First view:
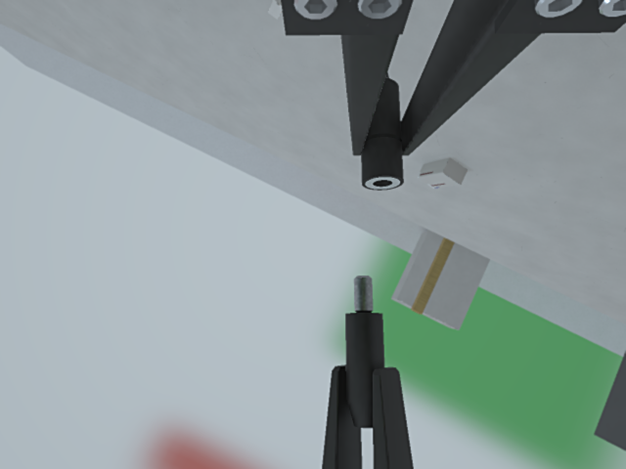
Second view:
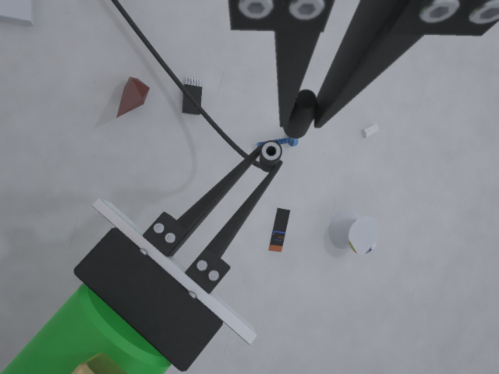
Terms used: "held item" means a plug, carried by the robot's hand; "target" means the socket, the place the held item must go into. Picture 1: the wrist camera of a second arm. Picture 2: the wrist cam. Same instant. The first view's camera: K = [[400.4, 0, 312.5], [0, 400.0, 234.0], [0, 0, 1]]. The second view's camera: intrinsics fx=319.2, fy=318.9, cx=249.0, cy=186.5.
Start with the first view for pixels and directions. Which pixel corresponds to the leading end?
(362, 276)

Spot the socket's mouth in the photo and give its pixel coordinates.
(382, 183)

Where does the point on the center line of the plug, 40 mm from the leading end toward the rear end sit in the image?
(366, 421)

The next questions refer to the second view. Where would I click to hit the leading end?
(292, 133)

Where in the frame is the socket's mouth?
(271, 151)

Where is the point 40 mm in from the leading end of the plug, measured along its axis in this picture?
(305, 100)

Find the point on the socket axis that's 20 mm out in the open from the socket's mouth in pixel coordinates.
(273, 140)

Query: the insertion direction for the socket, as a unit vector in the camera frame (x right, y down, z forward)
[0.01, 0.14, 0.99]

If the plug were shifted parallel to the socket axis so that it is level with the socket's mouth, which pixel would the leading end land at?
(286, 148)

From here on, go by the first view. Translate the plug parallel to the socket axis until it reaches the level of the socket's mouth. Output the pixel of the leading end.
(360, 190)

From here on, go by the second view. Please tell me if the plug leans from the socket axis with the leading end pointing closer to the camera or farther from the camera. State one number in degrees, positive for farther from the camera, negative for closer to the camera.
1

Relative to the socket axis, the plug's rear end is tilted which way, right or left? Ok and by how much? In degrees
0°

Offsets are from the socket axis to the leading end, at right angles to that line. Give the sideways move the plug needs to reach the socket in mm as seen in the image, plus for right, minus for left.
-7.8 mm

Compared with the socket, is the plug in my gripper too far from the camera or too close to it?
It's too far from the camera.
